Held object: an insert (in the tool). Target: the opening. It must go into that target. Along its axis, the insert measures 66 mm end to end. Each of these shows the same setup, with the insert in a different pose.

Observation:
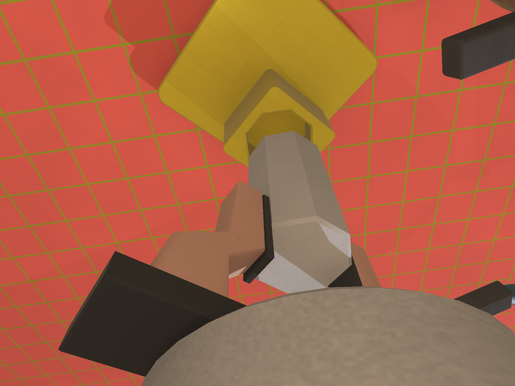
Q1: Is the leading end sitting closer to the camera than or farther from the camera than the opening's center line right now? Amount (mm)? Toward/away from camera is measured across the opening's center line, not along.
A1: farther, 0.3 mm

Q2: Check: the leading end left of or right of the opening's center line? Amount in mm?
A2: right, 0.2 mm
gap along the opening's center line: 21.2 mm

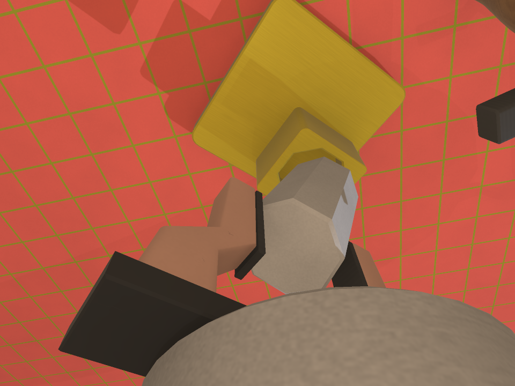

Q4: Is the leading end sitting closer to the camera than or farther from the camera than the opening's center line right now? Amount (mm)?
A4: closer, 3.2 mm

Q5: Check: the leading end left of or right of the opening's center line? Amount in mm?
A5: right, 3.2 mm
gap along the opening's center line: 17.9 mm

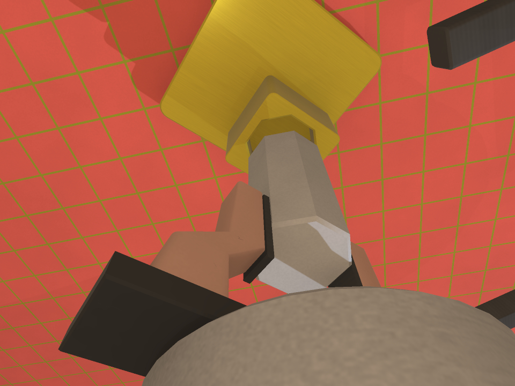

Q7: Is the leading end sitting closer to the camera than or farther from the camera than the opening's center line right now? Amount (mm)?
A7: 0.0 mm

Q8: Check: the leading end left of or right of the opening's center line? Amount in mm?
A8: 0.0 mm
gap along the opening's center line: 14.7 mm

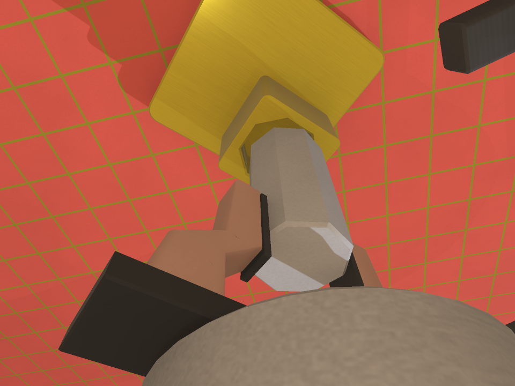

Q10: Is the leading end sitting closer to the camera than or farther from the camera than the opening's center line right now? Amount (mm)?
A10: farther, 0.8 mm

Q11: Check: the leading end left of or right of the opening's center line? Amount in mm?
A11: right, 2.7 mm
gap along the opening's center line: 2.6 mm

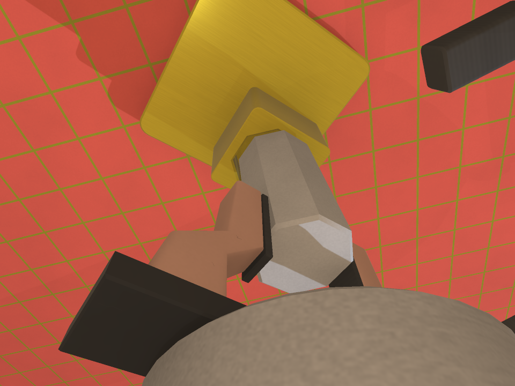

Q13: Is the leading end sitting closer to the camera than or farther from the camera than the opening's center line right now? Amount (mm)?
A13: closer, 2.2 mm

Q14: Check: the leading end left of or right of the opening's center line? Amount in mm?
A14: right, 2.4 mm
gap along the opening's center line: 2.8 mm

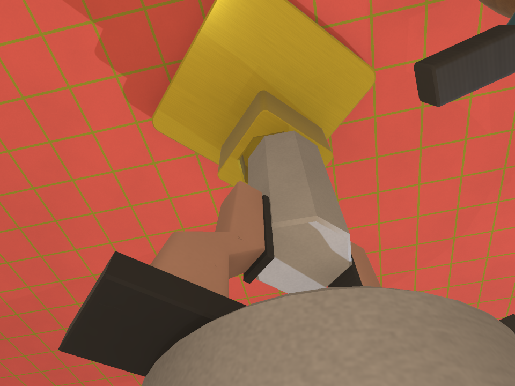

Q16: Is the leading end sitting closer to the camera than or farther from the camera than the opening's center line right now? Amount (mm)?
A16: closer, 5.4 mm

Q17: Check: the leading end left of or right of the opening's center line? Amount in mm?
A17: right, 5.0 mm
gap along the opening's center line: 8.2 mm

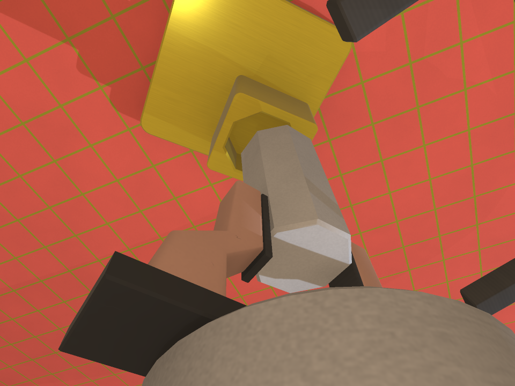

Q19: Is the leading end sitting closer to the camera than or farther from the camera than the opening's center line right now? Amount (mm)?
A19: closer, 0.5 mm

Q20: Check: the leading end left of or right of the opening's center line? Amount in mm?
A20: right, 7.6 mm
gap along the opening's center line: 12.8 mm

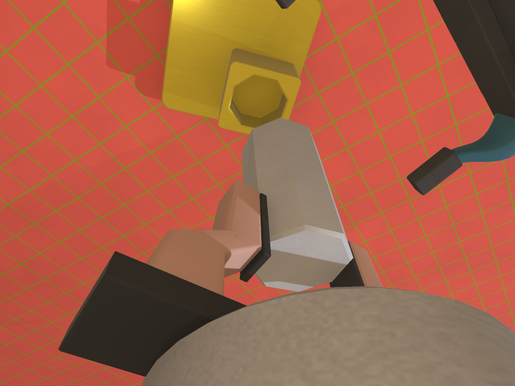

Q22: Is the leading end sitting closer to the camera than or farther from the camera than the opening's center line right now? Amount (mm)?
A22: closer, 4.7 mm

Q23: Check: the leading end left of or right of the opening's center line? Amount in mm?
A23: right, 8.0 mm
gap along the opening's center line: 69.1 mm
